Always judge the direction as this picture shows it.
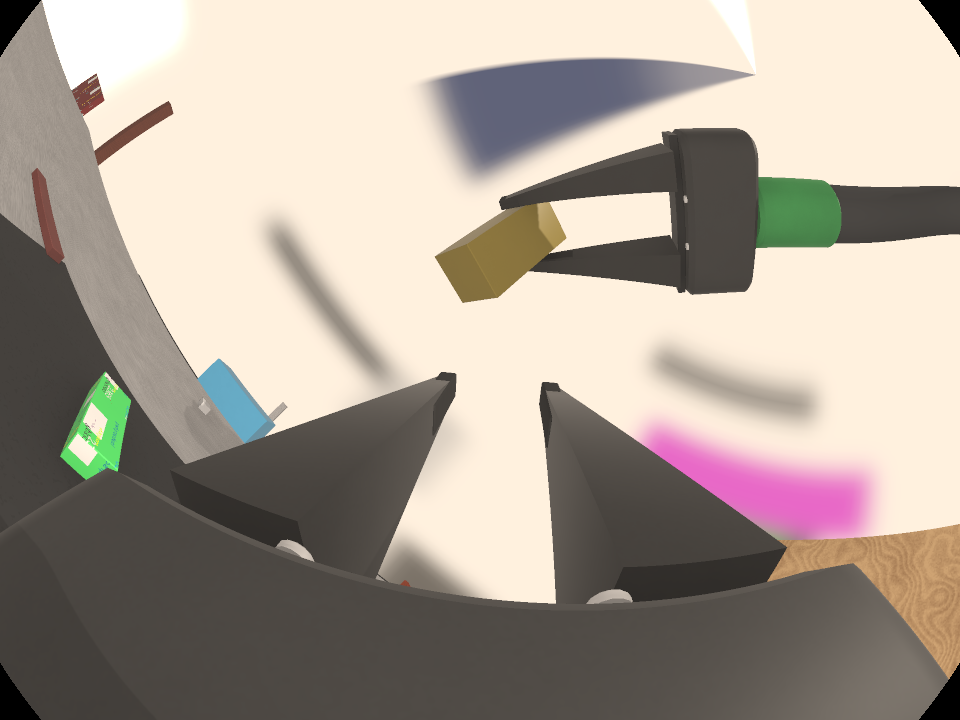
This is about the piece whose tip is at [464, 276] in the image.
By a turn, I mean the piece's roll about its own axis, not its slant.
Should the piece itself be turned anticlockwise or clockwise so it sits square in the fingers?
Clockwise

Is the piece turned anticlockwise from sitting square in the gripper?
Yes
